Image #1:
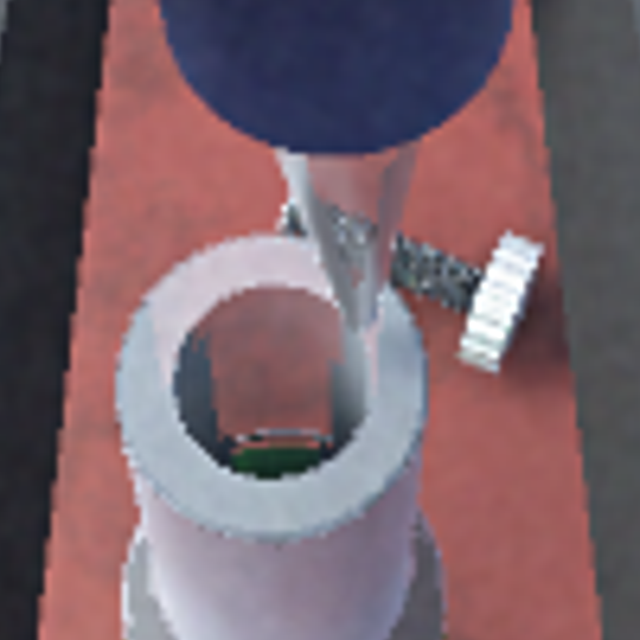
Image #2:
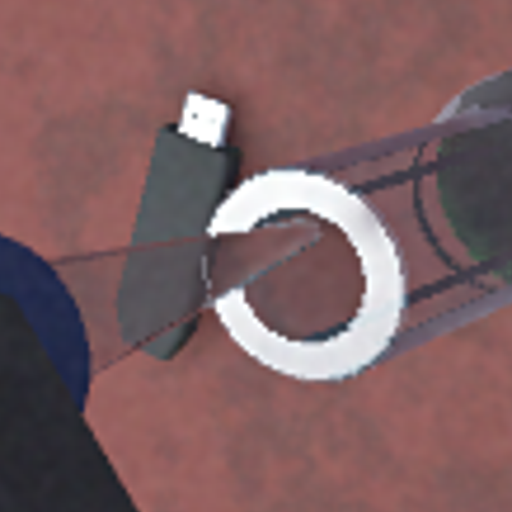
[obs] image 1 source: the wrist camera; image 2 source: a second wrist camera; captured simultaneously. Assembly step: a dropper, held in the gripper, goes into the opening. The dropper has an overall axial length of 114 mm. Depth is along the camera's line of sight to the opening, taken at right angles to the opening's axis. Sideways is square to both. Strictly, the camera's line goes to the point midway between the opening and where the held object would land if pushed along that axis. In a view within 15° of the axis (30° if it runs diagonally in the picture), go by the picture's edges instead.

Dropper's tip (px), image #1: (360, 314)
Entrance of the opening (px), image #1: (272, 379)
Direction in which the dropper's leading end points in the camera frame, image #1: [0.04, 0.53, 0.85]
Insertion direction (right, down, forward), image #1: [0.00, 0.53, 0.85]
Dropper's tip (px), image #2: (310, 231)
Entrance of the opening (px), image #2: (299, 275)
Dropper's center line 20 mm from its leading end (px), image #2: (167, 282)
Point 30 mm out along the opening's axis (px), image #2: (92, 352)
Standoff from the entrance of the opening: 3.8 mm
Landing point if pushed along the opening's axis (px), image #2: (332, 223)
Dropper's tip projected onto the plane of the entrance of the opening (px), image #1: (359, 337)
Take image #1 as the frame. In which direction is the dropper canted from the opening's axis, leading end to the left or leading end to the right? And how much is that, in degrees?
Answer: 2° right
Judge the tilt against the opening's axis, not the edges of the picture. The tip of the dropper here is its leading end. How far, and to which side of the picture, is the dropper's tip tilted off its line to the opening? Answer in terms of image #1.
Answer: 2° to the right
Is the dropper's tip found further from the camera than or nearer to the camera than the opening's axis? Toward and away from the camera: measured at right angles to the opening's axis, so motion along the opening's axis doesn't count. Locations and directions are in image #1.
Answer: Further
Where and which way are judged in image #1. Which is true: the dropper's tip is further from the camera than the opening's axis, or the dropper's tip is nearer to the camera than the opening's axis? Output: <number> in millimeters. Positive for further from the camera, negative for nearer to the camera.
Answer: 2.5
